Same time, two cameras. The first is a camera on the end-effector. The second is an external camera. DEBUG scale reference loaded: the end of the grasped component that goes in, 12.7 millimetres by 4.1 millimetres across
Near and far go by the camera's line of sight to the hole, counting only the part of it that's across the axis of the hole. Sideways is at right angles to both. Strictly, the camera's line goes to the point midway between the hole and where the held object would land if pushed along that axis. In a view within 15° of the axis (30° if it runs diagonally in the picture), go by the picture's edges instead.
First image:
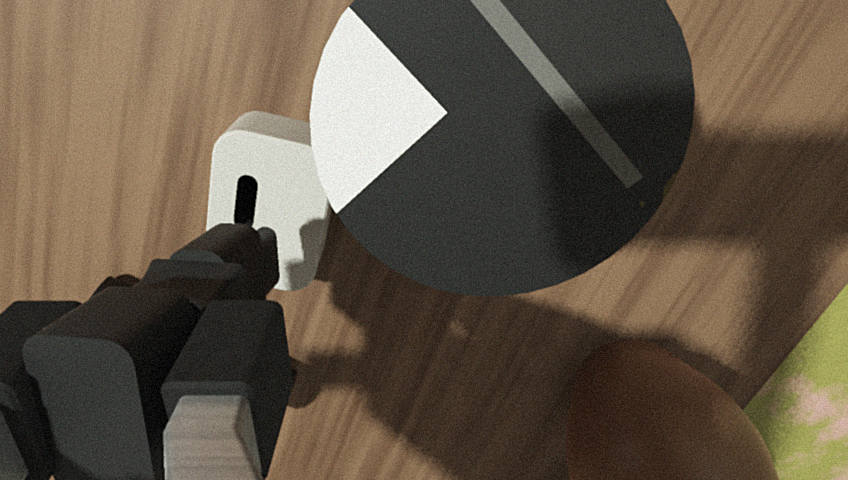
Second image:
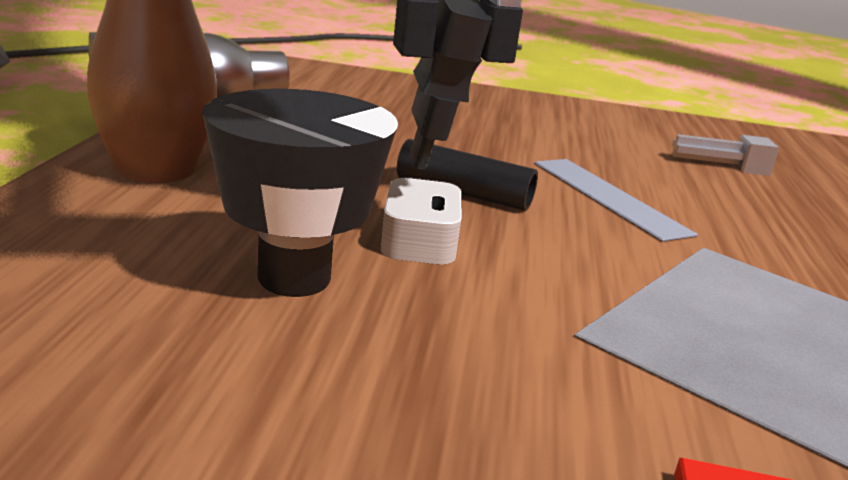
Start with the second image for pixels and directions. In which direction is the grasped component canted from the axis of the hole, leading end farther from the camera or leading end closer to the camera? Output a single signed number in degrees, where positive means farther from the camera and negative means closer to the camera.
6.3

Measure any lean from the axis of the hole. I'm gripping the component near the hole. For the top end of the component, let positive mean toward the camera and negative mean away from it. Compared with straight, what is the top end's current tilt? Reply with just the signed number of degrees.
6.3

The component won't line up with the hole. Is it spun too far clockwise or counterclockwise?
It's spun 13.7° too far counterclockwise.

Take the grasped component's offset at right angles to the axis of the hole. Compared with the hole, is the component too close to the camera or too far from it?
Too far

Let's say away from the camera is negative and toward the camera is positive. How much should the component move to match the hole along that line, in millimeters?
+3.9 mm

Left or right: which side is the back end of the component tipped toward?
Right

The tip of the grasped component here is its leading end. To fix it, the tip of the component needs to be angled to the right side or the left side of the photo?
It needs to be angled to the right side.

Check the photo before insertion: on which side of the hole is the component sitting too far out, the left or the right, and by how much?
The left, 8.4 mm
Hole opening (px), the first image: x=245, y=202
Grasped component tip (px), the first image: x=269, y=255
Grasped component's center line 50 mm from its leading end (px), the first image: x=109, y=406
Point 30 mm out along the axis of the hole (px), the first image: x=198, y=276
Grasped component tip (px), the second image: x=417, y=160
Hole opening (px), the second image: x=438, y=203
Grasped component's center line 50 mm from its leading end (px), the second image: x=461, y=15
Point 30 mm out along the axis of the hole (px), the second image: x=449, y=116
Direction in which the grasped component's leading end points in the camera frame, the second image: [-0.27, 0.82, 0.51]
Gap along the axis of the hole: 12.6 mm
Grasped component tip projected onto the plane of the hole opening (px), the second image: x=413, y=195
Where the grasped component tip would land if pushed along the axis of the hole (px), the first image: x=282, y=227
